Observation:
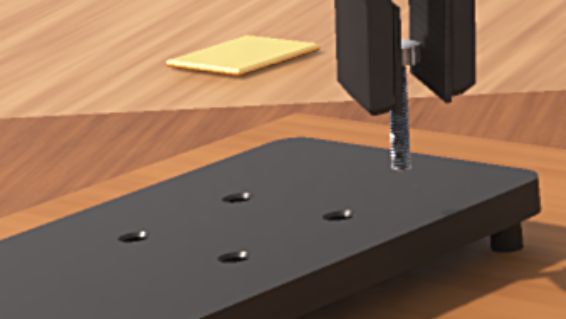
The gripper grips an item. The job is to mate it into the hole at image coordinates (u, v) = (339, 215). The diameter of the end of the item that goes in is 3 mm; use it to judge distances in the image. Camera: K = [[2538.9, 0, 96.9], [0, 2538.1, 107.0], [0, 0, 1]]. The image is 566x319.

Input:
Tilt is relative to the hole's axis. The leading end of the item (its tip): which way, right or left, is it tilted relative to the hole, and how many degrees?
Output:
Left, 3°
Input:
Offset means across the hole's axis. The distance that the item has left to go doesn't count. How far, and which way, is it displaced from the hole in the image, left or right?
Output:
10 mm right
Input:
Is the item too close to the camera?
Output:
Yes.
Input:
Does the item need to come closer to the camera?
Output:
No.
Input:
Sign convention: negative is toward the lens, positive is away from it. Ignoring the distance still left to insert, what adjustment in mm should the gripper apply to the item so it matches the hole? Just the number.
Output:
5
